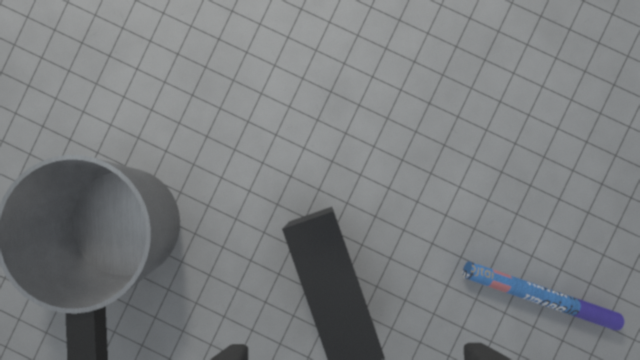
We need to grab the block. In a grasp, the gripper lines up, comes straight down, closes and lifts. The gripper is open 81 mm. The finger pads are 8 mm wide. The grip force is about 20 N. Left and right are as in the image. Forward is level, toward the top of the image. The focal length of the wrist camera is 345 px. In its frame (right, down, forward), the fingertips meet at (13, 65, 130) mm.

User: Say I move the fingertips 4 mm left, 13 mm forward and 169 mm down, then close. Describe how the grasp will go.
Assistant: It's held firmly, and lifts cleanly.

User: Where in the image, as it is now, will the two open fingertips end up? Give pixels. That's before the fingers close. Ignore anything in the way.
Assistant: (288, 241) and (381, 240)
